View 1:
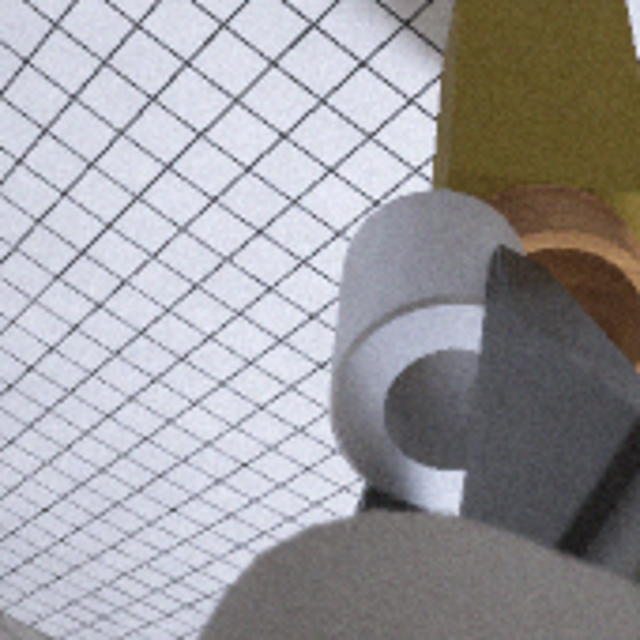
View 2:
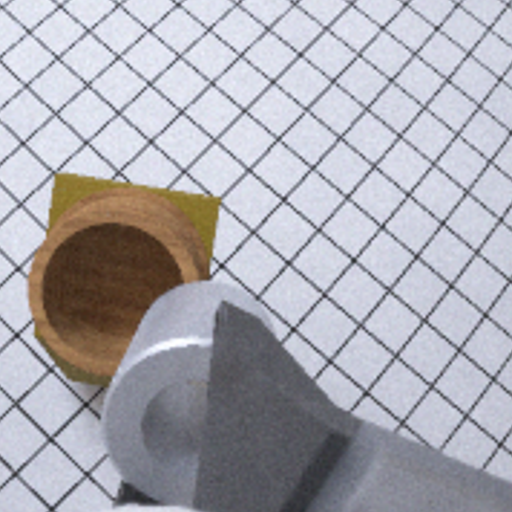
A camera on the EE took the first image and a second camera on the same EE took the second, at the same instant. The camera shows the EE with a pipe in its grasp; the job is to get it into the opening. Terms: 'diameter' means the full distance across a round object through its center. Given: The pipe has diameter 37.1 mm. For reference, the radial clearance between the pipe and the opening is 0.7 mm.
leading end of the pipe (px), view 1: (435, 278)
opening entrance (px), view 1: (556, 335)
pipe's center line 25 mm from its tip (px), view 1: (441, 326)
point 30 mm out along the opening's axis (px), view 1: (576, 394)
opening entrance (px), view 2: (112, 294)
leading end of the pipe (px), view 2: (206, 350)
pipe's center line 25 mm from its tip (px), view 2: (202, 378)
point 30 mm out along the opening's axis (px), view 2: (97, 324)
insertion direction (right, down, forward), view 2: [0.03, 0.02, 1.00]
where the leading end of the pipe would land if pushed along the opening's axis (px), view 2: (206, 346)
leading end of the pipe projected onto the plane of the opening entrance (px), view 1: (434, 273)
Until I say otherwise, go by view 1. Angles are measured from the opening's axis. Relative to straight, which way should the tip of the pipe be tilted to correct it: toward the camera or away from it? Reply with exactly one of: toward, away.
away
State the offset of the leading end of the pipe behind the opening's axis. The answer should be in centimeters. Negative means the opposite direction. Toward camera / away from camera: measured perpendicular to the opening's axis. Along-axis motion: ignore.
-1.86
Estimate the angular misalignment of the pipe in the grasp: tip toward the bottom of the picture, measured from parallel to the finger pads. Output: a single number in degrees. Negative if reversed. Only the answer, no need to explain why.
-1
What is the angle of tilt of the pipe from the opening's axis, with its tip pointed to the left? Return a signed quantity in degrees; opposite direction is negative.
1
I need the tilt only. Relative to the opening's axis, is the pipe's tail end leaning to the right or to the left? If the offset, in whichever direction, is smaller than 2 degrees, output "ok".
ok
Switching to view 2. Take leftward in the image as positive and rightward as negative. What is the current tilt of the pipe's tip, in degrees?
-2°
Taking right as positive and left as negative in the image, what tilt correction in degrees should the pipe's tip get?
-2°
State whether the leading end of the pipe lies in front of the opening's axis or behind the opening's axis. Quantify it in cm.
0.78 cm behind
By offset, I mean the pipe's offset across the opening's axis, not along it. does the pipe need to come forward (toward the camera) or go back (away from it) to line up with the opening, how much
forward, 7.8 mm
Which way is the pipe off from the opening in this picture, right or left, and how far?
Right, 27.3 mm
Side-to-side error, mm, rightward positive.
27.3 mm
